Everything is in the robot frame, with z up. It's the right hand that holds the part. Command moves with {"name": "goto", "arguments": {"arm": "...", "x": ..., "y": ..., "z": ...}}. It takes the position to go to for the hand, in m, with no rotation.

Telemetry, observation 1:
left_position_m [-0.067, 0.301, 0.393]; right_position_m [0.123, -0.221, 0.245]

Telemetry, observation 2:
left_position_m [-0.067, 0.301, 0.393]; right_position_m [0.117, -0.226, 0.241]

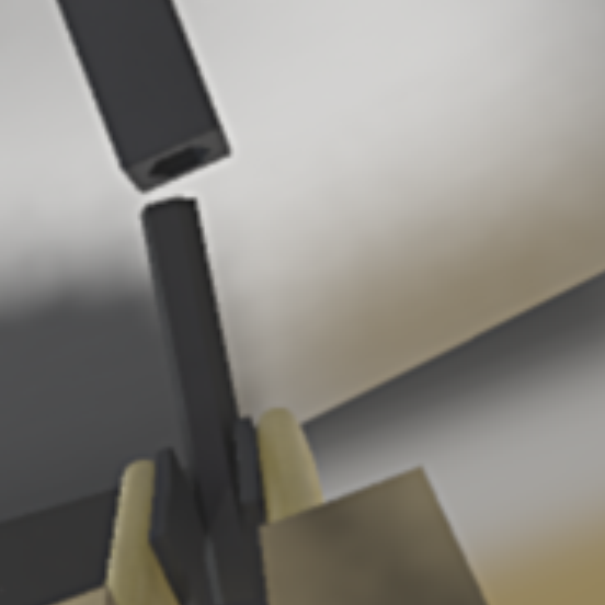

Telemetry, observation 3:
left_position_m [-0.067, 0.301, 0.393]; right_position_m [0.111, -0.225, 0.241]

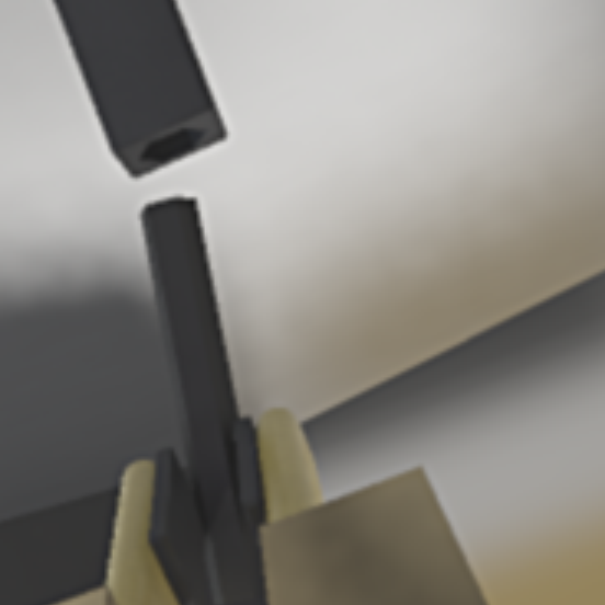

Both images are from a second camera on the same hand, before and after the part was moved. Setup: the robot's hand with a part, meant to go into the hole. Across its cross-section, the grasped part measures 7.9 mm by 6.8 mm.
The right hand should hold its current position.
{"name": "goto", "arguments": {"arm": "right", "x": 0.111, "y": -0.225, "z": 0.241}}
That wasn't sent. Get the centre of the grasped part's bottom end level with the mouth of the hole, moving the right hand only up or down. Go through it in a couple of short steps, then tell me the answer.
Now at [0.111, -0.225, 0.241]
Move by [0.000, 0.000, -0.006]
x: 0.111 + 0.000 = 0.111
y: -0.225 + 0.000 = -0.225
z: 0.241 - 0.006 = 0.235
Answer: {"name": "goto", "arguments": {"arm": "right", "x": 0.111, "y": -0.225, "z": 0.235}}
